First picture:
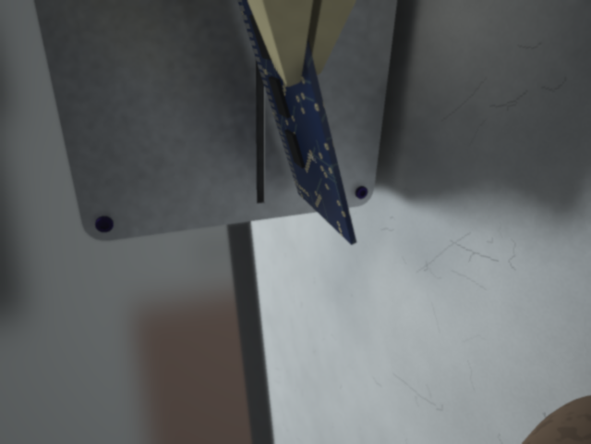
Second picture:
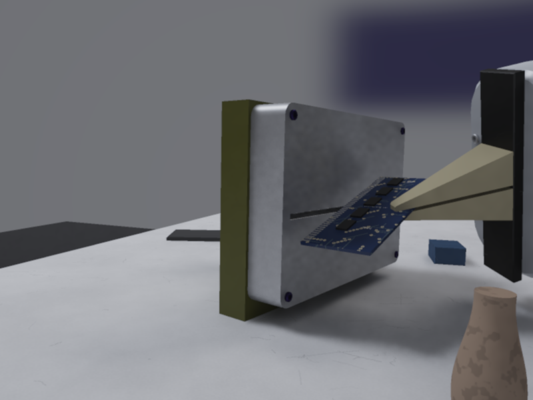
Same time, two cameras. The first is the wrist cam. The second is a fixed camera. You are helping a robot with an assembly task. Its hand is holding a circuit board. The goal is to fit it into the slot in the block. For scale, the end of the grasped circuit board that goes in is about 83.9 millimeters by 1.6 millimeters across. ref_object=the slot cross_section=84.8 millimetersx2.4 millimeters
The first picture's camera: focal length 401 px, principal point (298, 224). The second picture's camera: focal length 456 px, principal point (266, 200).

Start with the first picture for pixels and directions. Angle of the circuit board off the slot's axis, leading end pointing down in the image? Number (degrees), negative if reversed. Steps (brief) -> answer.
Leading end at (258, 57)
30 mm back along its center line: (302, 70)
If it were straight, that would be at (304, 66)
The difference has a component of 4.1 px down in the image
At about 5.37 px/mm, that's 4.1 / 5.37 = 0.8 mm
Its rear end leans asin(0.8 / 30) = 2° that way, so its leading end points up in the image
Final answer: -2
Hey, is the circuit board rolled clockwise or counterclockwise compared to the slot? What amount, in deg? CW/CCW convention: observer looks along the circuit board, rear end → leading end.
19° counterclockwise
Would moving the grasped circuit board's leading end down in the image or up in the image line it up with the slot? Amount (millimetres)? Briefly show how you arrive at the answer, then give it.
Leading end at (258, 57), slot at (260, 58)
Gap along the axis ≈ 4.4 mm
Pushed straight in, it lands at (253, 56)
Its miss has a component of 0.8 px up in the image
Scale that way ≈ 3.96 px/mm
Offset = 0.8 / 3.96 = 0.2 mm
Final answer: 0.2 mm down
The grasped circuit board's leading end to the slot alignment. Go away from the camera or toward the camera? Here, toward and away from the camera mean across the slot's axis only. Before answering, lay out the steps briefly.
The first picture: leading end at (258, 57), slot at (260, 58)
The second picture: leading end at (345, 206), slot at (336, 209)
Let g be the gap along the axis, d the offset away from the first picture's camera, and s the offset downward in the first picture
s ≈ -0.2 mm
In the first picture it looks -0.5 mm out along the axis: 0.31 g + 0.95 d = -0.5
In the second picture it looks 4.0 mm out along the axis: 0.87 g - 0.01 d - 0.48 s = 4.0
Solving: g = 4.5 mm, d = -2.0 mm
Final answer: away
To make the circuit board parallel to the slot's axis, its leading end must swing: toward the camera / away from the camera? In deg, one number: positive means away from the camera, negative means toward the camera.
0
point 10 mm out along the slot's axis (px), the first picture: (272, 61)
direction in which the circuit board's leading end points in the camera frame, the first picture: [-0.38, -0.43, 0.82]
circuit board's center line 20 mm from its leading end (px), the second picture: (380, 209)
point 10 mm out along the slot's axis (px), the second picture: (354, 211)
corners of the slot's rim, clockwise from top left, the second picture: (291, 214), (371, 202), (371, 206), (291, 219)
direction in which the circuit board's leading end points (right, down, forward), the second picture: [-0.77, -0.07, 0.63]
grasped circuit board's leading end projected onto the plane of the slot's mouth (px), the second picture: (337, 205)
